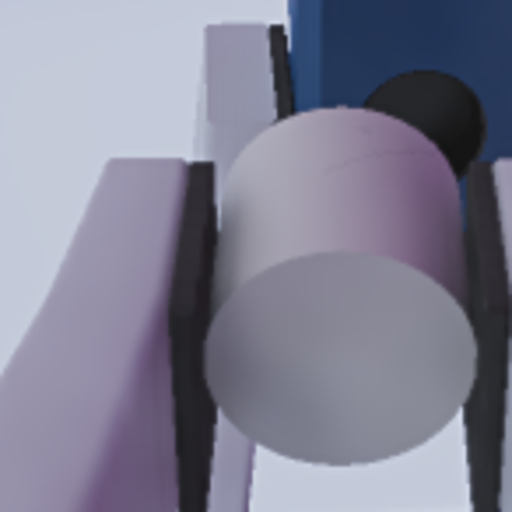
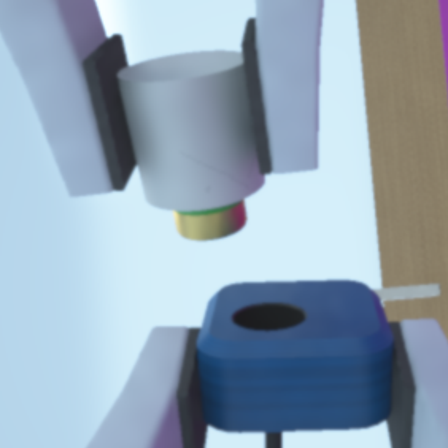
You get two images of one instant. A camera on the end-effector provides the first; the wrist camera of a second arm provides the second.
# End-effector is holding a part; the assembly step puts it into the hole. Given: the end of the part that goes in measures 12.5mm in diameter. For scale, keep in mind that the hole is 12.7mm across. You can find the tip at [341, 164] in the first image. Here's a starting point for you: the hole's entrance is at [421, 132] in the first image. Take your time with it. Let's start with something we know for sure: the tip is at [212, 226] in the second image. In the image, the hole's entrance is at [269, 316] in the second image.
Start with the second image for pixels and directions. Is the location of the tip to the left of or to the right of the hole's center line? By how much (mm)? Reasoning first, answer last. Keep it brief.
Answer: Tip at [212, 226], hole at [269, 316]
Gap along the axis ≈ 15.5 mm
Pushed straight in, it lands at [217, 309]
Its miss has a component of 51.0 px left
Scale that way ≈ 5.63 px/mm
Offset = 51.0 / 5.63 = 9.1 mm
Answer: Left, 9.1 mm
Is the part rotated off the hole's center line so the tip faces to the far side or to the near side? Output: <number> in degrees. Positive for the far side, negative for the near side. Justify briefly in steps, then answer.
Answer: Tip at [212, 226]
20 mm back along its center line: [192, 113]
If it were straight, that would be at [205, 109]
The difference has a component of 2.1 px to the near side
At about 0.77 px/mm, that's 2.1 / 0.77 = 2.7 mm
Its rear end leans asin(2.7 / 20) = 8° that way, so its tip points to the far side
Answer: 8
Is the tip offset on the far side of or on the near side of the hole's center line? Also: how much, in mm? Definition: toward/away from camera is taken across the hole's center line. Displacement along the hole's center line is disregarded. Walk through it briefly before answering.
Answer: The second image: tip at [212, 226], hole at [269, 316]
The first image: tip at [341, 164], hole at [421, 132]
Let g be the gap along the axis, d the offset away from the second image's camera, and s the offset to the right in the second image
s ≈ -9.1 mm
In the second image it looks 16.0 mm out along the axis: 0.93 g + 0.38 d + 0.01 s = 16.0
In the first image it looks 0.4 mm out along the axis: 0.41 g - 0.88 d + 0.22 s = 0.4
Solving: g = 15.5 mm, d = 4.5 mm
Answer: Far side, 4.5 mm
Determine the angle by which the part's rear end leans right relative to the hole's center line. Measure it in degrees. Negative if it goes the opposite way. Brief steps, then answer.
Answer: Tip at [212, 226]
20 mm back along its center line: [192, 113]
If it were straight, that would be at [205, 109]
The difference has a component of 12.5 px left
At about 6.2 px/mm, that's 12.5 / 6.2 = 2.0 mm
Its rear end leans asin(2.0 / 20) = 6° that way, so its tip points right
Answer: -6
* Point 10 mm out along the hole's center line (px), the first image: [435, 174]
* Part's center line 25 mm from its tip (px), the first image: [340, 340]
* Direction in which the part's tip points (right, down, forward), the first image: [-0.02, -0.49, 0.87]
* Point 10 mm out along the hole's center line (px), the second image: [267, 262]
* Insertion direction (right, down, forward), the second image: [0.02, 0.94, 0.34]
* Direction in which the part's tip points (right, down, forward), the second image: [0.10, 0.87, 0.48]
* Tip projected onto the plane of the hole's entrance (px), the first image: [327, 99]
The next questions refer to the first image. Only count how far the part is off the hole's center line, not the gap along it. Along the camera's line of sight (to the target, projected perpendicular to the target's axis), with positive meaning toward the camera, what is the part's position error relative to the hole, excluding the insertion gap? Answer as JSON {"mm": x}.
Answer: {"mm": 6.2}
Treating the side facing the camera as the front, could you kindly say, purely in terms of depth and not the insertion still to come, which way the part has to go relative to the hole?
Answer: Toward the back
